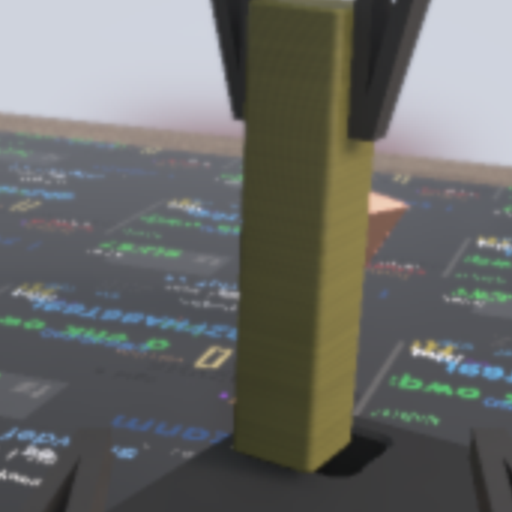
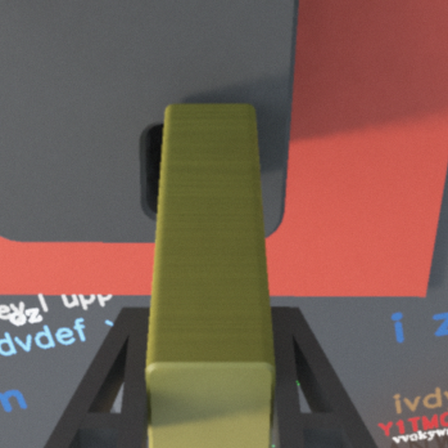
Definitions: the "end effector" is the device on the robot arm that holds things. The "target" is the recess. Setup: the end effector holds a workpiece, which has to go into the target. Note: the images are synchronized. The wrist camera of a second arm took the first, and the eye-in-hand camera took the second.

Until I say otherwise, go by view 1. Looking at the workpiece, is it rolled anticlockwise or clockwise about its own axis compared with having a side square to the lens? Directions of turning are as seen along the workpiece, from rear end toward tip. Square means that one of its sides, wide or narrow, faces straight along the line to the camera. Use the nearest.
Clockwise
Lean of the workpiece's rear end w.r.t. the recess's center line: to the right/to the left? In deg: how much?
0°
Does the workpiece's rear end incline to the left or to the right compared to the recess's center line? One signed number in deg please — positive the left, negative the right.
0
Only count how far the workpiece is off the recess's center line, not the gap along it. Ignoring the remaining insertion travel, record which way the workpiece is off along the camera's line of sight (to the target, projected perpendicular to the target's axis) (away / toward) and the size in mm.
Toward, 6 mm
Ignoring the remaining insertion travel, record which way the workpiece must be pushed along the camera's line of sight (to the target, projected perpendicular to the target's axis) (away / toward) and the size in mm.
Away, 6 mm
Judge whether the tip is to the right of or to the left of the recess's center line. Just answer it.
Left
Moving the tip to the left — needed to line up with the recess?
No
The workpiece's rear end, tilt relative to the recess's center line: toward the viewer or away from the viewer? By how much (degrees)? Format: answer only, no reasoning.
Toward, 1°
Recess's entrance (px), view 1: (322, 444)
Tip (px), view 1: (291, 446)
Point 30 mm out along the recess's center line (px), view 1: (331, 309)
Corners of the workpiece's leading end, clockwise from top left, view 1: (233, 451), (276, 421), (348, 442), (308, 474)
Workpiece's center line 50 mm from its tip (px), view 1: (305, 208)
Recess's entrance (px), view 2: (197, 173)
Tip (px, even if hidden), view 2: (210, 143)
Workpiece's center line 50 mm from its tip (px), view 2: (210, 275)
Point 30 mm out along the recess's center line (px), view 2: (198, 249)
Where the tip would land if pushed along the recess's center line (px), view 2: (210, 138)
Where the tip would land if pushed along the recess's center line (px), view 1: (291, 455)
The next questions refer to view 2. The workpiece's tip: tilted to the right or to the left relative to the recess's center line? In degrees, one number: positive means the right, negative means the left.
1
